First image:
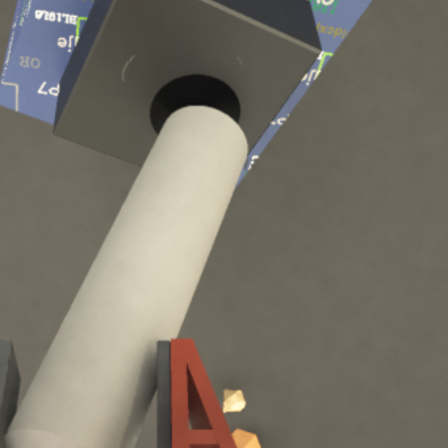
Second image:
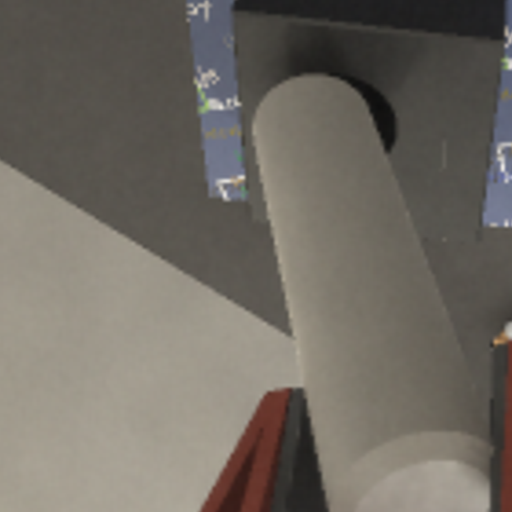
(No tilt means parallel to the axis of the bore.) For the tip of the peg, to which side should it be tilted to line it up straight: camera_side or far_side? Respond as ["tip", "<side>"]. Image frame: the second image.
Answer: ["tip", "camera_side"]

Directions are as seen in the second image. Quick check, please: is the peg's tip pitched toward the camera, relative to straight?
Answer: No

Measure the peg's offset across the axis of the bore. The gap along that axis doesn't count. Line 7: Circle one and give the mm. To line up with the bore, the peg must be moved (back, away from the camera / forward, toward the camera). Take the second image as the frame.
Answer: Back, away from the camera, 1.4 mm

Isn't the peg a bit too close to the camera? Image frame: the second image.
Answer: Yes

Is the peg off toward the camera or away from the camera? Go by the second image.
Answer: toward the camera

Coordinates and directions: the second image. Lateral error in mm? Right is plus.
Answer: -4.1 mm

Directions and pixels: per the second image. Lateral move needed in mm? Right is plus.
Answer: 4.1 mm

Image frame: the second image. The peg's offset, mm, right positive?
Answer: -4.1 mm

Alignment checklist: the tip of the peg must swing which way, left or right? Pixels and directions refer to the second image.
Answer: right

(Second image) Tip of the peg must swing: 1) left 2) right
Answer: 2
